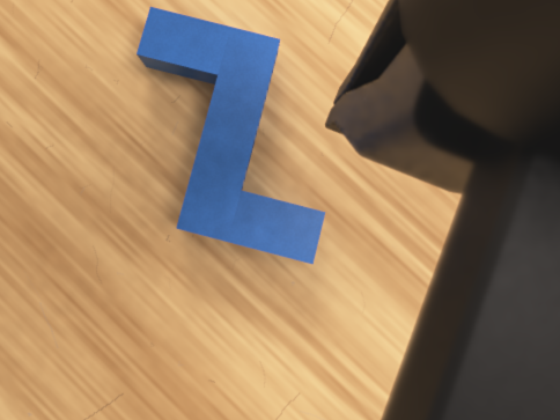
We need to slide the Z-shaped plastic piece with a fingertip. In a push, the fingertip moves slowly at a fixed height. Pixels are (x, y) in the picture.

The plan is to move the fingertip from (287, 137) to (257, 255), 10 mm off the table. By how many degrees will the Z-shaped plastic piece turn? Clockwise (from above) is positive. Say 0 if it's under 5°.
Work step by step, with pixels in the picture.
In the picture, it goes mostly down.
The center of mass is at (230, 135).
The push's line passes right of the center of mass.
Pushing down, right of the center of mass, turns it clockwise.
Answer: 15
